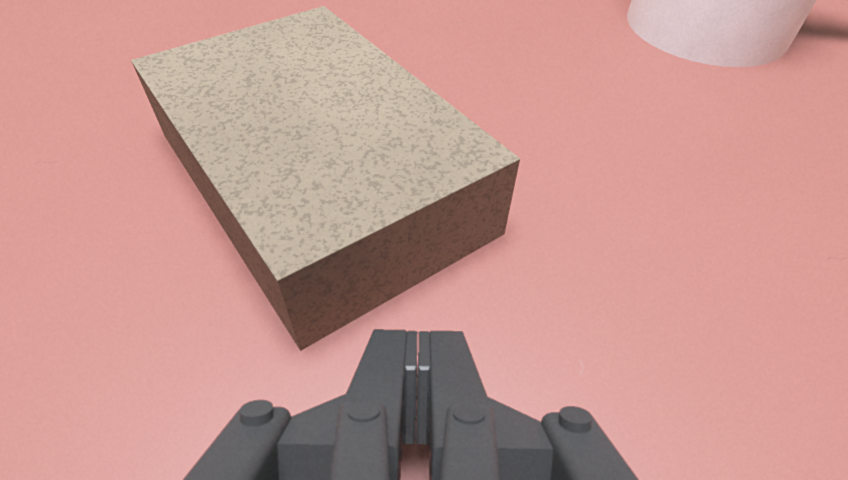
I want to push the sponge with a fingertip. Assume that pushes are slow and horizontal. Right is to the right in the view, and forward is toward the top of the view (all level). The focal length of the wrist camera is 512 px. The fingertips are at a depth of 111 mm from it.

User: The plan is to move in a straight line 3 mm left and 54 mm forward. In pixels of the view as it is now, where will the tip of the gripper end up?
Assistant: [409, 192]

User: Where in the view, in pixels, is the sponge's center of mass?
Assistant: [314, 145]

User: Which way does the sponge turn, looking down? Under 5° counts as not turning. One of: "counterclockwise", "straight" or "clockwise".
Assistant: counterclockwise
